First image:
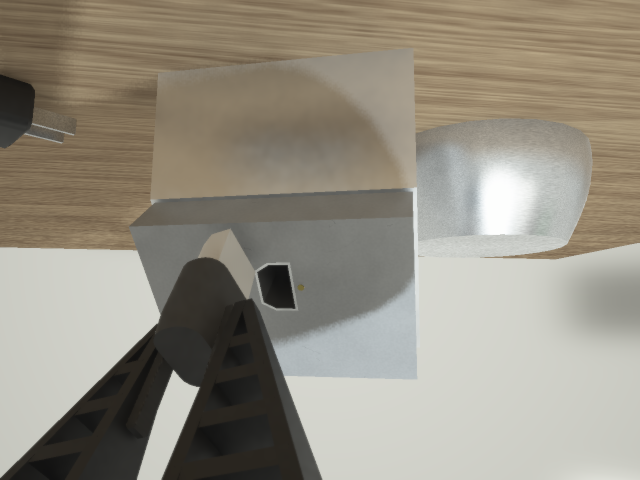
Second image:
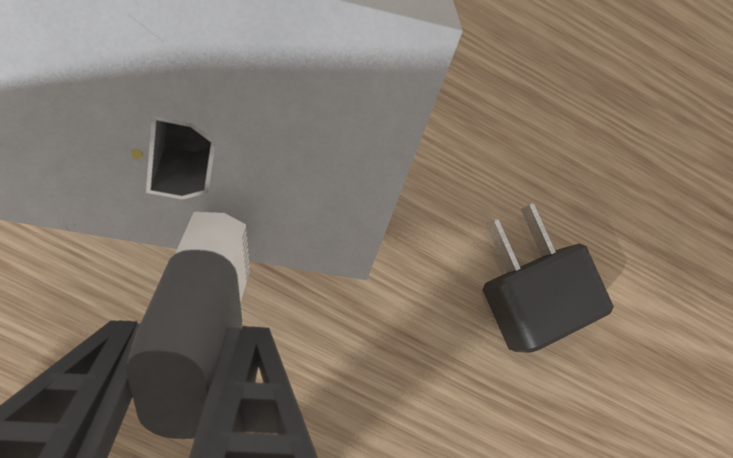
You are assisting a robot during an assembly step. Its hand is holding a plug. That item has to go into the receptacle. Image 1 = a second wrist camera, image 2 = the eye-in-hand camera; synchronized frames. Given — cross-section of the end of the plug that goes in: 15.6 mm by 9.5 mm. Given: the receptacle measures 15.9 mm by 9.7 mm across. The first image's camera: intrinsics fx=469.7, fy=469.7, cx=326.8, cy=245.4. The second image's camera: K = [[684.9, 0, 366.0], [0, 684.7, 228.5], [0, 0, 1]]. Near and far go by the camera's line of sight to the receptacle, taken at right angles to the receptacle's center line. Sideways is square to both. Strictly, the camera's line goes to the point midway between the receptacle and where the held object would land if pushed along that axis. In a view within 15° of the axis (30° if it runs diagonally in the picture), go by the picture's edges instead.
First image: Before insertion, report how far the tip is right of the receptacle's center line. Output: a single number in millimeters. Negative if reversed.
-16.4
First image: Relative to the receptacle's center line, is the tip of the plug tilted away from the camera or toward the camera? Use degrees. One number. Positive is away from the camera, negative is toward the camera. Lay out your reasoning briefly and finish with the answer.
If it were straight, the plug would be seen about 37° from end-on
It's seen about 38° from end-on
Its tail end leans 38 - 37 = 1° away from the camera, so its tip points toward the camera
Final answer: -1
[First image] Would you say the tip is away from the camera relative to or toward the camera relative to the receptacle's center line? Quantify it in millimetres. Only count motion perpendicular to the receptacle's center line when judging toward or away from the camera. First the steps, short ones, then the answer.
The first image: tip at (228, 255), receptacle at (276, 287)
The second image: tip at (223, 246), receptacle at (180, 161)
Let g be the gap along the axis, d the offset away from the first image's camera, and s the offset to the right in the first image
s ≈ -16.4 mm
In the first image it looks -3.3 mm out along the axis: 0.62 g + 0.78 d + 0.07 s = -3.3
In the second image it looks 13.2 mm out along the axis: 0.61 g - 0.71 d - 0.35 s = 13.2
Solving: g = 4.7 mm, d = -6.5 mm
Final answer: 6.5 mm toward
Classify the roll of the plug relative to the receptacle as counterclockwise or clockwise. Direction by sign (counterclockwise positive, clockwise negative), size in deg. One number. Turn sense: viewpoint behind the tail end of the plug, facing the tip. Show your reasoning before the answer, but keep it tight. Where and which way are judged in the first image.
Across its tip, its midline runs from (213, 259) to (243, 250)
Matched to the receptacle, that would run from (211, 256) to (244, 253)
So it's rolled about 14° counterclockwise
Final answer: 14
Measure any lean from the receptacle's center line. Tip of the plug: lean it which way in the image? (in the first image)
Right
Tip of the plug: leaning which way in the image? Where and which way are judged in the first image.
Left
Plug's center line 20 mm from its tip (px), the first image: (211, 303)
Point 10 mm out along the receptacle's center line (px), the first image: (267, 307)
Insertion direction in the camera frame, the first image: [0.15, -0.50, 0.85]
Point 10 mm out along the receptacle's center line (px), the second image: (170, 196)
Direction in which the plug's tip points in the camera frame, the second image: [0.04, -0.57, 0.82]
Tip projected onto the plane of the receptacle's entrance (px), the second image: (226, 229)
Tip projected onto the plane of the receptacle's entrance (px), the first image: (233, 246)
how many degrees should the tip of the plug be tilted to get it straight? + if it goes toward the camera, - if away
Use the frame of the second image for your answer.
+5°
